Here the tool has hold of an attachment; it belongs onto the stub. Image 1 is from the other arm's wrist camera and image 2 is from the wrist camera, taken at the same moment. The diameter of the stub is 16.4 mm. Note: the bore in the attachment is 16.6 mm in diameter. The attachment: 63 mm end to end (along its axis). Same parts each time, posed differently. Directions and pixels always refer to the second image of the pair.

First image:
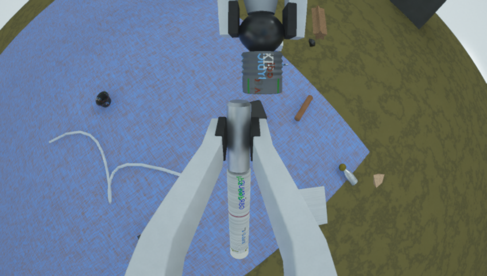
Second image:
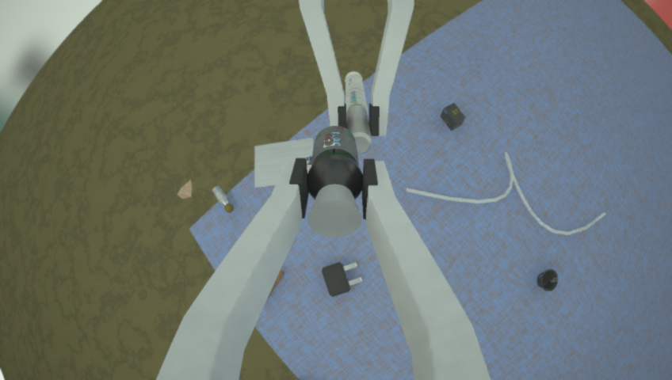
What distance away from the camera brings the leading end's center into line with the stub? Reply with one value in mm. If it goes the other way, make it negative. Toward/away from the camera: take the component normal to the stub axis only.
5
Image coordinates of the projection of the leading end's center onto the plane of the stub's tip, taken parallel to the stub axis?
(335, 138)

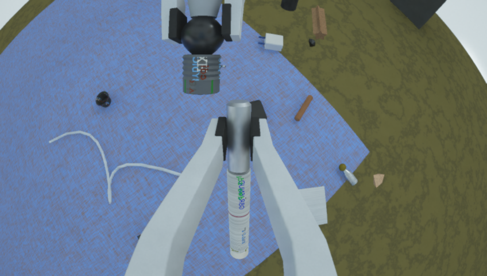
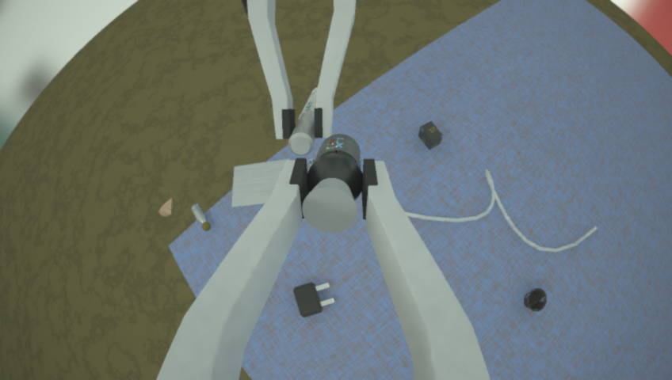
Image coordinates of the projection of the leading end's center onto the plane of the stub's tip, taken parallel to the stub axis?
(340, 148)

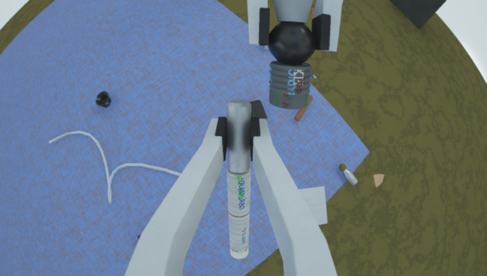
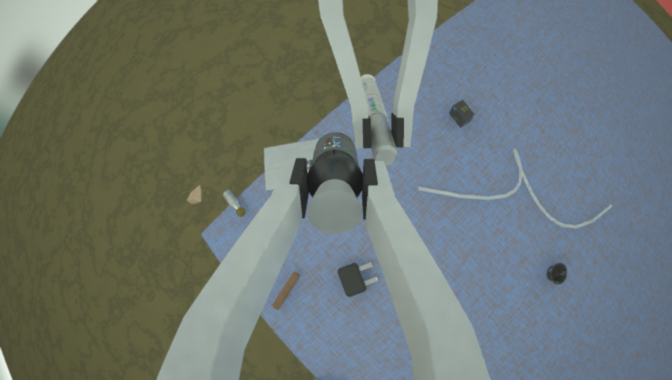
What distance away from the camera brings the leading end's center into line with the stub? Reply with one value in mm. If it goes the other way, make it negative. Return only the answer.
10
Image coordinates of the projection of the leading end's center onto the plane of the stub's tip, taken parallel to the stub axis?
(335, 149)

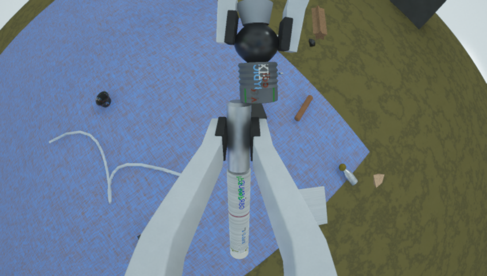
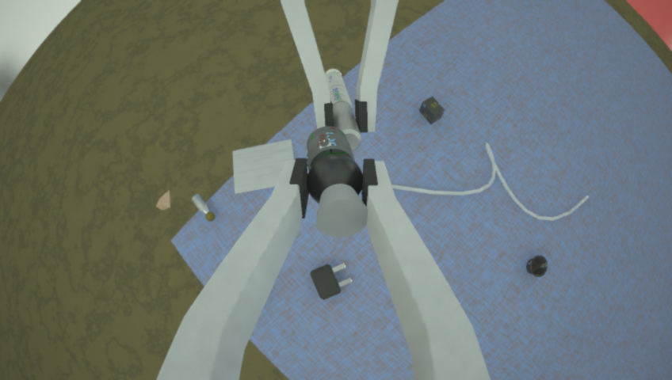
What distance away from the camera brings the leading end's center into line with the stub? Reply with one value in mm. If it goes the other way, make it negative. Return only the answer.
2
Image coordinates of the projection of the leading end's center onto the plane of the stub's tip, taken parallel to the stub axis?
(327, 143)
